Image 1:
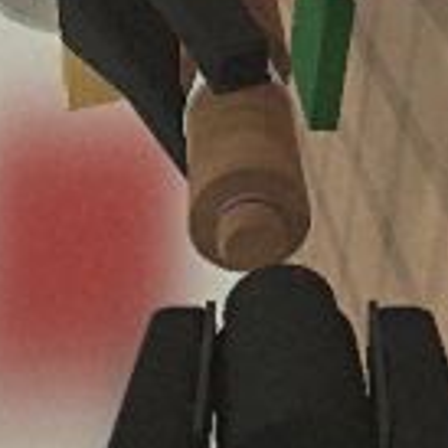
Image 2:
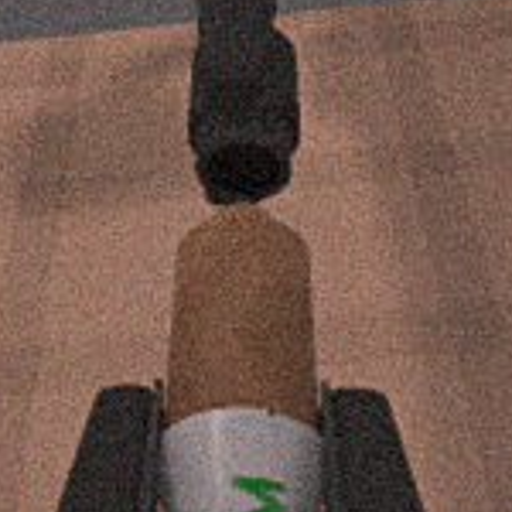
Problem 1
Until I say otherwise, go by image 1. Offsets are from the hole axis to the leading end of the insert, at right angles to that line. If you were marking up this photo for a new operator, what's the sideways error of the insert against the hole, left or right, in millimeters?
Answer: Left, 2.6 mm

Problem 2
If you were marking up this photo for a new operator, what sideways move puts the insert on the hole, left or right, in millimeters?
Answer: Right, 2.6 mm

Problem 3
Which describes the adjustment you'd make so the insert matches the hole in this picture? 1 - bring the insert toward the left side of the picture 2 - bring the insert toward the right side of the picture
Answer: 2
